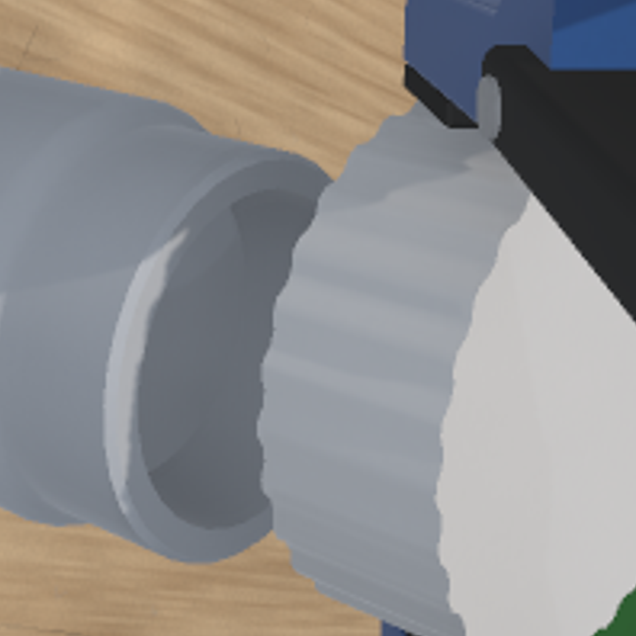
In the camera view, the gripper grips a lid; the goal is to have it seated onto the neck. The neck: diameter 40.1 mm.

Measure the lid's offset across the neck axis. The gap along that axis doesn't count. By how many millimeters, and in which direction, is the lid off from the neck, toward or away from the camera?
5 mm away from the camera

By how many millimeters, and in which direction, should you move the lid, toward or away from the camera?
5 mm toward the camera

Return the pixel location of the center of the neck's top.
x=252, y=358

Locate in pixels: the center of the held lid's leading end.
x=416, y=348

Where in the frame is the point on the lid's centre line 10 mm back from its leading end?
x=514, y=377

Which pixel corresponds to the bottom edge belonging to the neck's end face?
x=194, y=557

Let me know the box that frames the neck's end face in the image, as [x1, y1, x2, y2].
[116, 160, 368, 557]

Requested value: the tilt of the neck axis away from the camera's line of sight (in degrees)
55

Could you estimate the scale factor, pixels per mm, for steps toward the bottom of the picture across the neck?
10.6

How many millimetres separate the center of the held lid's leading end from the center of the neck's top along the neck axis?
13 mm

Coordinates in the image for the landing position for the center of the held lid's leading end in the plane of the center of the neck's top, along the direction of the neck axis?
x=298, y=312
